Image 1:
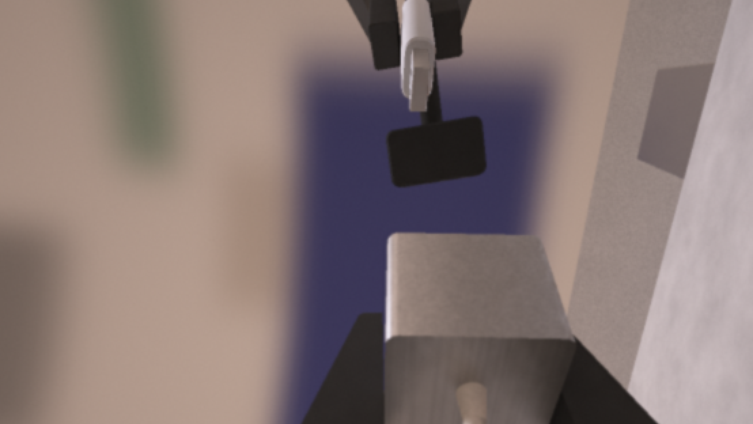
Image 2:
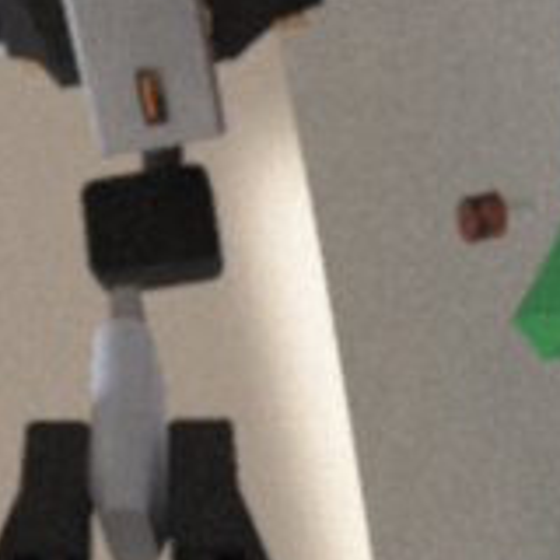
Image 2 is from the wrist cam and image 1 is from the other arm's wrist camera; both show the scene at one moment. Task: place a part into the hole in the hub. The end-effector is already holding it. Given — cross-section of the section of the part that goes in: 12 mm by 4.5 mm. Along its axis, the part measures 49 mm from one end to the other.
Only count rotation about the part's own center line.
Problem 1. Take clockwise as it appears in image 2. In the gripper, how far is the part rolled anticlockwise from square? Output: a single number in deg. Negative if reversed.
11
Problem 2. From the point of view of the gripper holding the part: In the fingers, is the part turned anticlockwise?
Yes
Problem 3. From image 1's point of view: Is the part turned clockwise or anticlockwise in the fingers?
Clockwise
